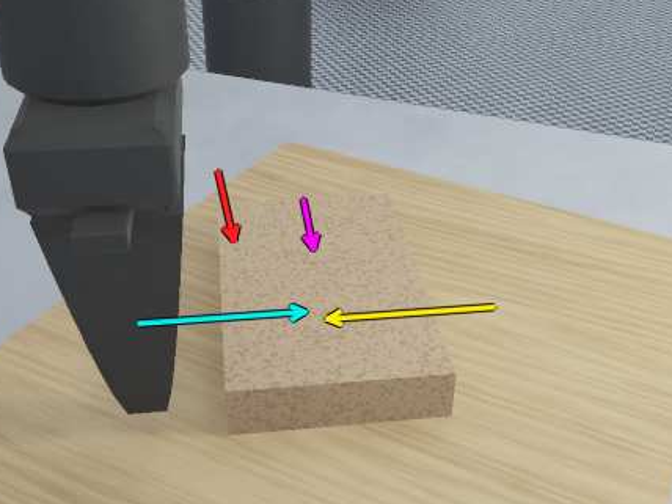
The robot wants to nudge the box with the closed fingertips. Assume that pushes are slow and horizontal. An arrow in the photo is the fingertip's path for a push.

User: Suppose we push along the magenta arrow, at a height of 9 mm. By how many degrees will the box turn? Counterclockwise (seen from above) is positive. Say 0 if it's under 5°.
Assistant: 0
